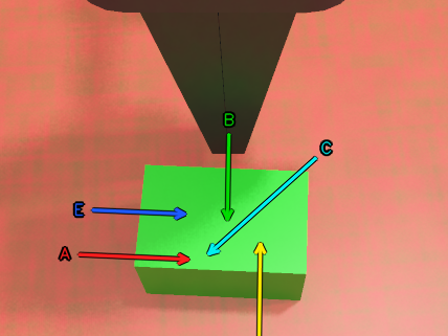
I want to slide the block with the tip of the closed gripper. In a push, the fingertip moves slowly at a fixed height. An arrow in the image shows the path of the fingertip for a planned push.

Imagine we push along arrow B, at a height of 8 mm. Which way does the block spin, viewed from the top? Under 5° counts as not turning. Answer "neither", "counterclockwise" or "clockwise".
neither
